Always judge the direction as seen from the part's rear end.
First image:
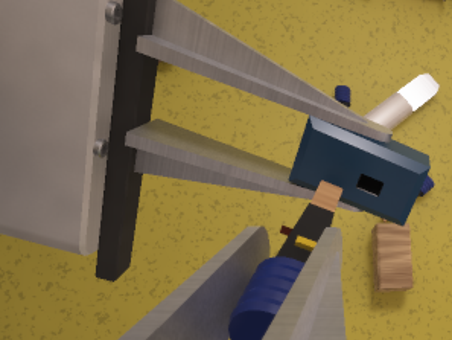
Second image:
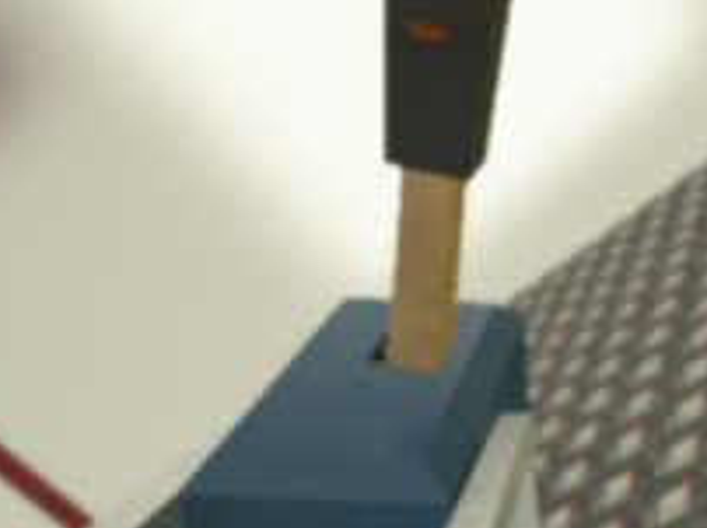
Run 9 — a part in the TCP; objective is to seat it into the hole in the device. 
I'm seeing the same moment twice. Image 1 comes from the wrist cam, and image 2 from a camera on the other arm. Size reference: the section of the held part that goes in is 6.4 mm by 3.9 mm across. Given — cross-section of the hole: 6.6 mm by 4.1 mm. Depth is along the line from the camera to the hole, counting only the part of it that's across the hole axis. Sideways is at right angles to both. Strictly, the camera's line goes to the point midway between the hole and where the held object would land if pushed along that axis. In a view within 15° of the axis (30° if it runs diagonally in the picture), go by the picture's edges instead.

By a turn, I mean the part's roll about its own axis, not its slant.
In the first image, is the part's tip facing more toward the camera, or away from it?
Away
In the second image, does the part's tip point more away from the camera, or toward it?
Away
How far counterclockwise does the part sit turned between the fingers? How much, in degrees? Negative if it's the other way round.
-22.5
